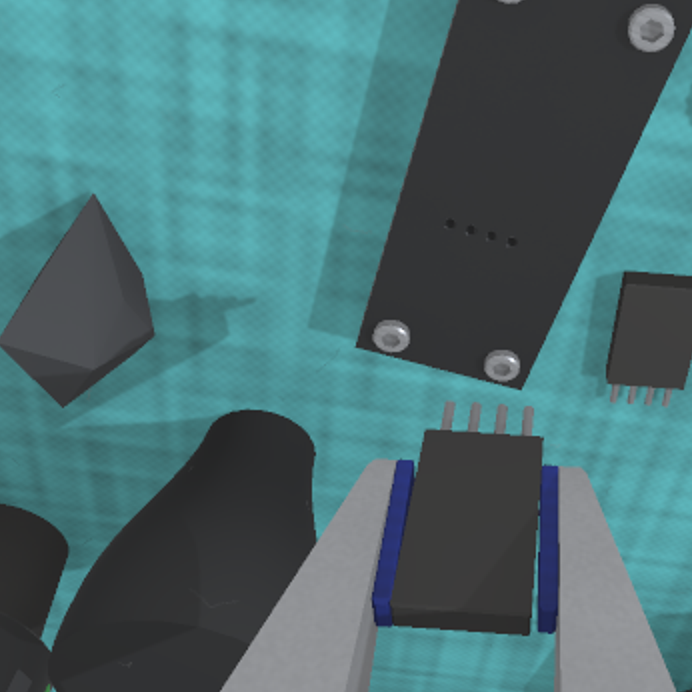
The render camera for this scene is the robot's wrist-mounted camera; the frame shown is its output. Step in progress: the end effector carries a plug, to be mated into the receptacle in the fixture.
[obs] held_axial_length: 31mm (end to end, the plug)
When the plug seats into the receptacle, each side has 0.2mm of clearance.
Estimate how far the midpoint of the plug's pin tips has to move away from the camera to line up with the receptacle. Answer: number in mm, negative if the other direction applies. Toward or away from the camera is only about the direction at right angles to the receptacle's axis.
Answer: -3.7

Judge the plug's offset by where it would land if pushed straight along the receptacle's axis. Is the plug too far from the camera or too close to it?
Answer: Too far from the camera, by 3.7 mm.

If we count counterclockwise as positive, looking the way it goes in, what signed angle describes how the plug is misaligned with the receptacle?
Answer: 17°

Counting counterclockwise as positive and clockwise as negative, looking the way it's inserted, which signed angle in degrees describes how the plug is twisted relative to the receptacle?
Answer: 17°

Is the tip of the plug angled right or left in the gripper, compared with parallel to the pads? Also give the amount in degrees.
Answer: Right, 2°

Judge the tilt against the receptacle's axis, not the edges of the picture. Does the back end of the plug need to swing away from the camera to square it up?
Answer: No

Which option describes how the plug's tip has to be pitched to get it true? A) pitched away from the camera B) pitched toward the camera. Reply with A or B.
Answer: A

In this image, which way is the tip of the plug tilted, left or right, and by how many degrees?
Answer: Right, 2 degrees

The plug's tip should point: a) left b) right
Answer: a

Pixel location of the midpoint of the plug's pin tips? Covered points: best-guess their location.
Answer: (489, 406)

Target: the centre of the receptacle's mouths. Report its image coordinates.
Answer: (481, 233)

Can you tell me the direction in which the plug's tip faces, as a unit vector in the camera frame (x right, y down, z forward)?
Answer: [0.06, -0.64, 0.77]

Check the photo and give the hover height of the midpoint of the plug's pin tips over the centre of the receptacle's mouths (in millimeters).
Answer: 35.0 mm

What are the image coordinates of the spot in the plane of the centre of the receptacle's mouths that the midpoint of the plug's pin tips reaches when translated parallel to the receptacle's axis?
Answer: (501, 254)
